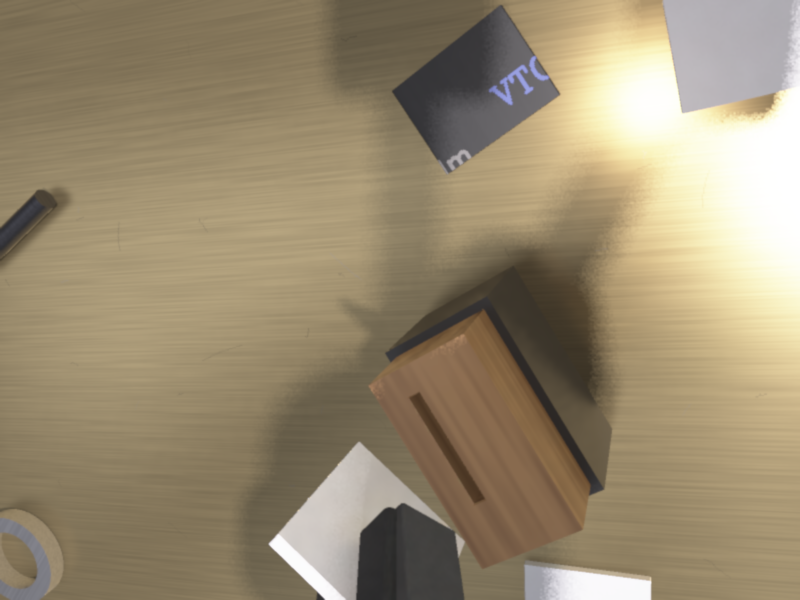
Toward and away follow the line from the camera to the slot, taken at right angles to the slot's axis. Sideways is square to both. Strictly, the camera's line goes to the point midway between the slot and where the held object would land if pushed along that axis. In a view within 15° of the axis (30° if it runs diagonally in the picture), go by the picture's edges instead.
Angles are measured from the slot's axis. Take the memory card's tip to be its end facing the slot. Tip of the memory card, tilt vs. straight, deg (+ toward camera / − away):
-3.4°
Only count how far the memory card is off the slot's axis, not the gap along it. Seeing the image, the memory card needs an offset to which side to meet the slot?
The right
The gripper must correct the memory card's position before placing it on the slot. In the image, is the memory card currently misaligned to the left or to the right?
To the left
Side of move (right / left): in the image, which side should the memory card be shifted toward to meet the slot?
Right
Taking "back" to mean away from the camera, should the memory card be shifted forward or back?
back
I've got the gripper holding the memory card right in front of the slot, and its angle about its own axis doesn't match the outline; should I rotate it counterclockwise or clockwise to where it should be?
Rotate it 17.2° clockwise.
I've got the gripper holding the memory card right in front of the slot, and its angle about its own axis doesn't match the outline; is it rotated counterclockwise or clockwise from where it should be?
It's rotated 17.2° counterclockwise from where it should be.
